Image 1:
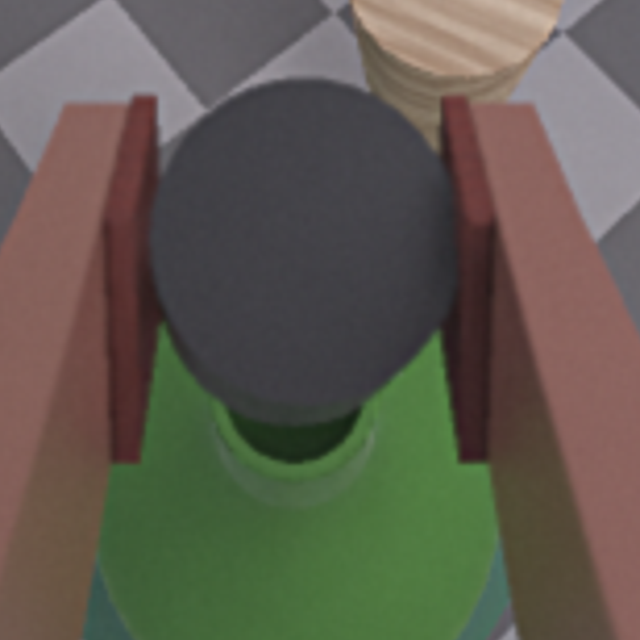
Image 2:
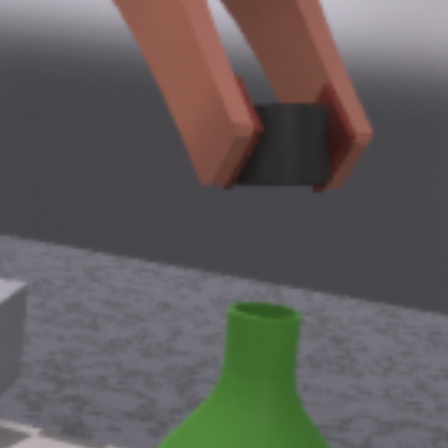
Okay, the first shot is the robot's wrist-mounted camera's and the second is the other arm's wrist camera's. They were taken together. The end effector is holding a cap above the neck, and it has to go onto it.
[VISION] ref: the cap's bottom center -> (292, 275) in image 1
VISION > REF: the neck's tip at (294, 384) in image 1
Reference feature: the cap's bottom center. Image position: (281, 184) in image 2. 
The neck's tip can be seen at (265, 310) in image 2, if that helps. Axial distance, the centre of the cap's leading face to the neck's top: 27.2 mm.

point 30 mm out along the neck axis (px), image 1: (293, 281)
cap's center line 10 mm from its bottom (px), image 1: (300, 250)
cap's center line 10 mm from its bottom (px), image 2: (281, 136)
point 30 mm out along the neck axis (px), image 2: (279, 170)
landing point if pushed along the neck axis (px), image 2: (268, 311)
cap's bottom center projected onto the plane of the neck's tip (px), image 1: (293, 368)
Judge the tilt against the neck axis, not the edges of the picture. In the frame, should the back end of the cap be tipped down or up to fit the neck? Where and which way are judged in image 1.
up
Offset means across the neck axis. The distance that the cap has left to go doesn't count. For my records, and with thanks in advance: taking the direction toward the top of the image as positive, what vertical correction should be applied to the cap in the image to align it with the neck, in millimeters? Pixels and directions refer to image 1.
-1.3 mm
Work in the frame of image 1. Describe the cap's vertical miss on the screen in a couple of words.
Too far up
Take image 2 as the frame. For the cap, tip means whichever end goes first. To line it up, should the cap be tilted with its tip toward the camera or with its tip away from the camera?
Tilt it 5° with its tip away from the camera.
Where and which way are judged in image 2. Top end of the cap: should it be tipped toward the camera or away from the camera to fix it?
toward
